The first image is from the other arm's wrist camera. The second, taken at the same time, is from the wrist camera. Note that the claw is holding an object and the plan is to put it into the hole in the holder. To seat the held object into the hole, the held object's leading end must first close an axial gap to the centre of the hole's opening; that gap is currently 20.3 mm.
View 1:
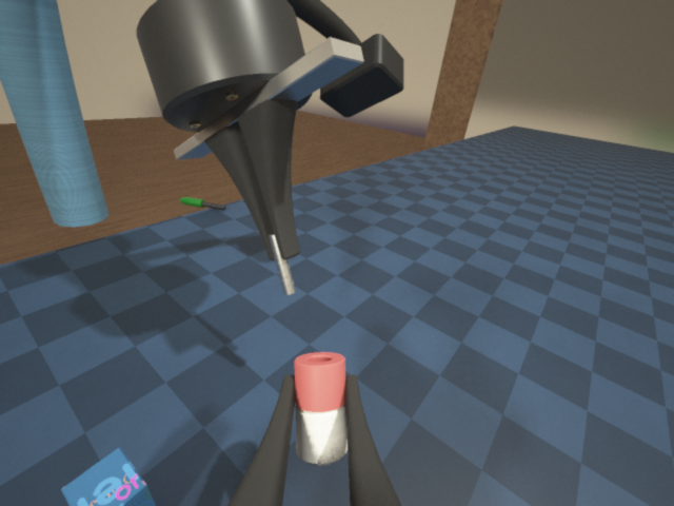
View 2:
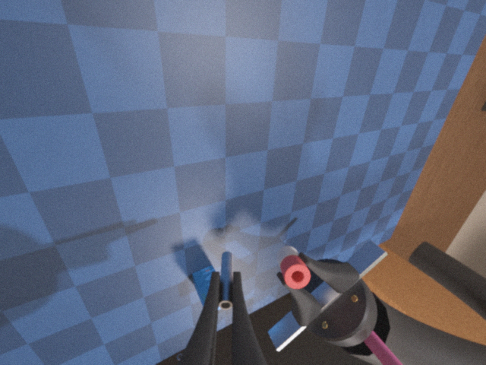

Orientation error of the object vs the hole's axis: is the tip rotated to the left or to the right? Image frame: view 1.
Right
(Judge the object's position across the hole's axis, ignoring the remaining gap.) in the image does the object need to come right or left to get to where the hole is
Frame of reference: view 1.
right
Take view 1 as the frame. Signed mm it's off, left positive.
12 mm
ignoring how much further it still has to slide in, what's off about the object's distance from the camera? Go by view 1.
it's too far
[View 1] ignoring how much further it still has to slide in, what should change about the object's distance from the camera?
make it closer
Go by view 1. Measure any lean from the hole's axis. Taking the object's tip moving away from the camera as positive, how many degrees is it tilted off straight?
12.4°
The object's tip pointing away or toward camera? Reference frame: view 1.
away
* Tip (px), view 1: (290, 292)
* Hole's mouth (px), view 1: (319, 358)
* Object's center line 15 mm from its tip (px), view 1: (282, 265)
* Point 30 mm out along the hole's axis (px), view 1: (317, 273)
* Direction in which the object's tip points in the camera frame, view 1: [0.22, 0.96, 0.18]
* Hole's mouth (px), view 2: (297, 276)
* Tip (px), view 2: (227, 255)
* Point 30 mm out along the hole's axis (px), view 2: (311, 306)
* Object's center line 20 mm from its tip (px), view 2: (226, 284)
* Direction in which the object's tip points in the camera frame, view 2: [-0.04, -0.43, 0.90]
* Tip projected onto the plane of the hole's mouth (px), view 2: (228, 241)
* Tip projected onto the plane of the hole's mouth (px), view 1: (290, 332)
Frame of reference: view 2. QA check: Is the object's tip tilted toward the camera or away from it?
The tip is tilted 17.3° toward the camera.
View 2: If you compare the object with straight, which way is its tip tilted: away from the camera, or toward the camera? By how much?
Toward the camera, 17.3 degrees
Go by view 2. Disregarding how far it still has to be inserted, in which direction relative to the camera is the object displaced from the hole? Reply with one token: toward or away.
toward
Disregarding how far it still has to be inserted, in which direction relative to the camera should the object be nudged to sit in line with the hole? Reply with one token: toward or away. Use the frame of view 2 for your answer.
away
